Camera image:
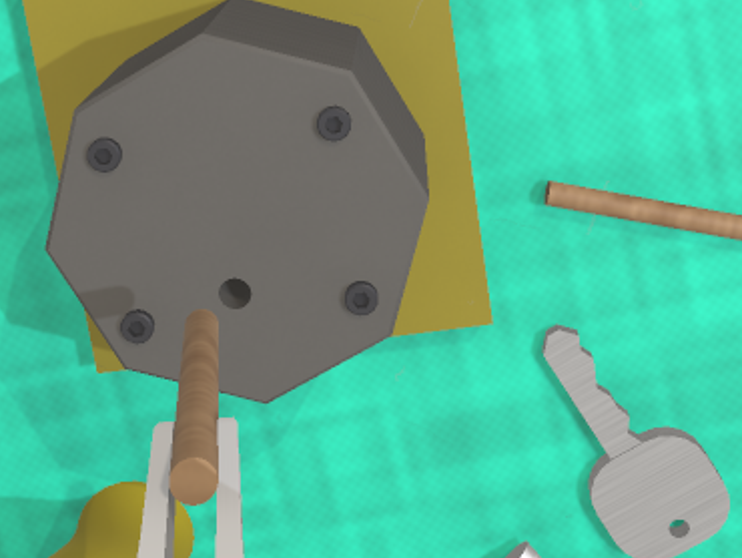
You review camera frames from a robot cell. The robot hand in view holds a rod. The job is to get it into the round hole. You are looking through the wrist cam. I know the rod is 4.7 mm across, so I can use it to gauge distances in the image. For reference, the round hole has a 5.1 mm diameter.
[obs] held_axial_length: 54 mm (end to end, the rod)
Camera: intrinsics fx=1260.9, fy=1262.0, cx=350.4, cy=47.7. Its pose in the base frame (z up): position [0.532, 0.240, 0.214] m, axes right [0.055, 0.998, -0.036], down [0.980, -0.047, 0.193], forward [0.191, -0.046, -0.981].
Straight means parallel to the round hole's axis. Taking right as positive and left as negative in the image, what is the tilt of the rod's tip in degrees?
-5°

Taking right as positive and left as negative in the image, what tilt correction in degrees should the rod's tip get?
5°

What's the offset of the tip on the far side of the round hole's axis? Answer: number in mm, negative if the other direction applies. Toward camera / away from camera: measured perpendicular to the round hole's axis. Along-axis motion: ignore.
-3.8

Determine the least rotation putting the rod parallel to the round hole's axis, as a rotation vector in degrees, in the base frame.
[8, 7, 0]

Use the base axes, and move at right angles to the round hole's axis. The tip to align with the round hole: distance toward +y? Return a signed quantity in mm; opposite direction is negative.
1.4

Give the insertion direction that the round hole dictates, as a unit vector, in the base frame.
[0.00, 0.00, -1.00]

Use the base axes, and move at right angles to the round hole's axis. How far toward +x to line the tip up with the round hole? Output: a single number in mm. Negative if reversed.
4.7

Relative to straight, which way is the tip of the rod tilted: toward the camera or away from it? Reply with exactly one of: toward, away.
away

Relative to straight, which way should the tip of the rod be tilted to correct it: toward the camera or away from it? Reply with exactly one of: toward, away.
toward
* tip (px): [201, 325]
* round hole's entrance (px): [235, 293]
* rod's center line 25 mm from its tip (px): [198, 383]
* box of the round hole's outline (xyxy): [218, 278, 251, 309]
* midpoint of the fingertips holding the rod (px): [197, 436]
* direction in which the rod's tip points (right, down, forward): [-0.10, -0.06, 0.99]
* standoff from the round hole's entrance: 23.0 mm
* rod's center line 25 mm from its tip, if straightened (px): [169, 411]
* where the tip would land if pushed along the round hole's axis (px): [224, 265]
